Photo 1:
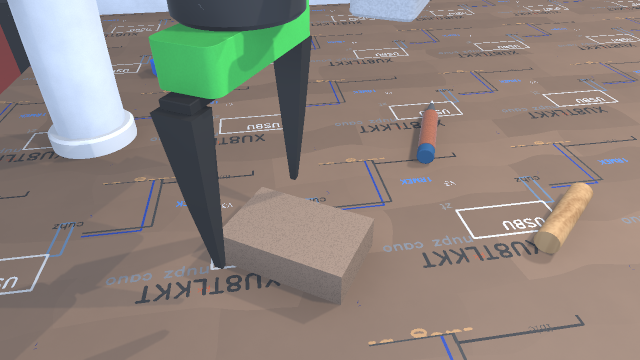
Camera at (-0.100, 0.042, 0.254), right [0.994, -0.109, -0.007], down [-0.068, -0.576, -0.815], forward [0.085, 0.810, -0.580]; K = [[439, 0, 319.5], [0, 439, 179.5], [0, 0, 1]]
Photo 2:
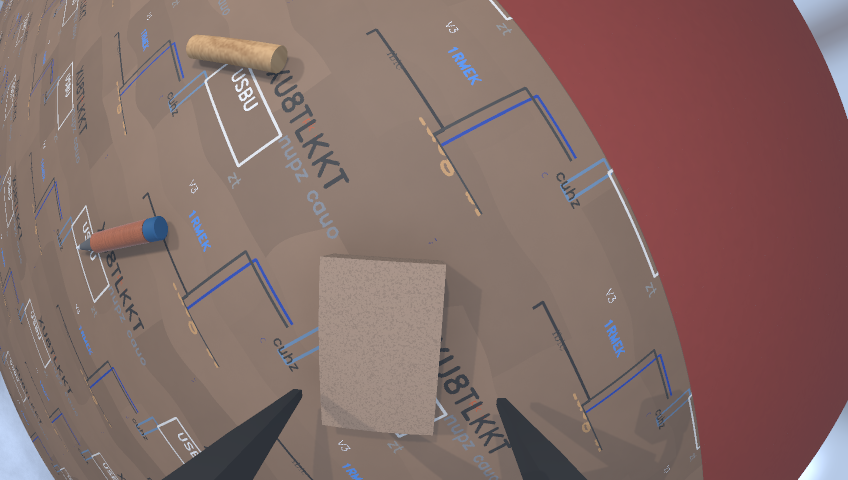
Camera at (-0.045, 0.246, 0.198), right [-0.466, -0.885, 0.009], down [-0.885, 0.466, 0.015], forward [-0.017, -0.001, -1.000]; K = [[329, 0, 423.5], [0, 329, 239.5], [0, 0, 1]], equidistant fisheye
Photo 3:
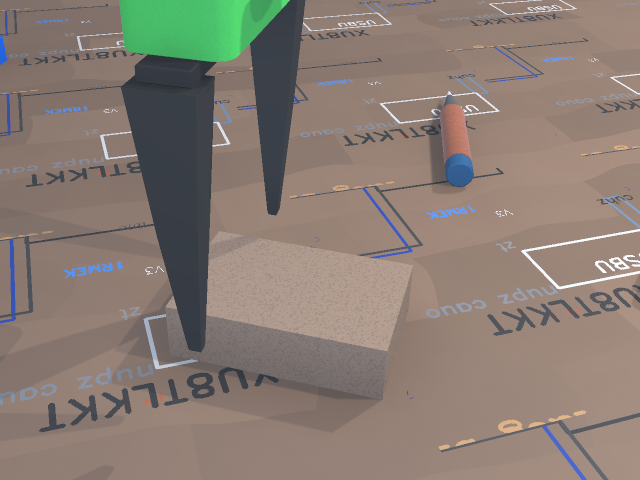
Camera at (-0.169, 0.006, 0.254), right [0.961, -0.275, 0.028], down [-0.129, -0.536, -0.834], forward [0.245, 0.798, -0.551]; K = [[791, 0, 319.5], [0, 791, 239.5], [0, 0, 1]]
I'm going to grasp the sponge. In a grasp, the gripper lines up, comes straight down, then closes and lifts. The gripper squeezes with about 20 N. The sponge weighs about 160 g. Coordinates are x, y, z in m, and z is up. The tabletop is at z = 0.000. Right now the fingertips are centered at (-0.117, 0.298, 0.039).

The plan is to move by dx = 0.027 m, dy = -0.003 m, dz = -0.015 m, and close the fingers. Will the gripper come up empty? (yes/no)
no
